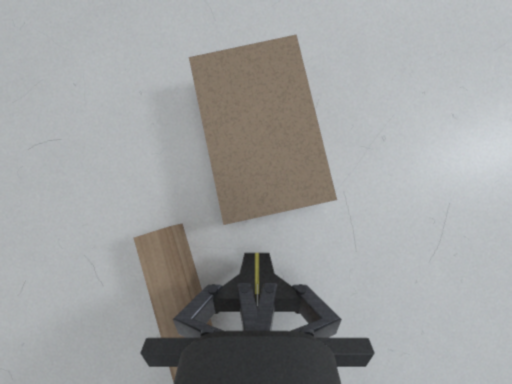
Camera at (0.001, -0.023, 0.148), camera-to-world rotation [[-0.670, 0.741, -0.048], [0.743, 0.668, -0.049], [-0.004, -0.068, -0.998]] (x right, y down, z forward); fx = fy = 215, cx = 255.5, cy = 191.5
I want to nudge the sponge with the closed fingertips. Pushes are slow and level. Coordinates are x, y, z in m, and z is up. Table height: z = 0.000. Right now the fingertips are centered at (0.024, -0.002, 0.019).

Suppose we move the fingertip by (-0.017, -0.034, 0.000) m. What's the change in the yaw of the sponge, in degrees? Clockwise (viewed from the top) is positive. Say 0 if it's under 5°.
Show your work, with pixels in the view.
The push goes from (257, 258) to (233, 199).
In the view, it goes mostly up.
The center of mass is at (260, 134).
The push's line passes left of the center of mass.
Pushing up, left of the center of mass, turns it clockwise.
Answer: 11

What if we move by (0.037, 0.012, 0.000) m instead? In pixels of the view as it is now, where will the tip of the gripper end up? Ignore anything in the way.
(230, 321)

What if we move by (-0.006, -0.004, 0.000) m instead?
(258, 246)
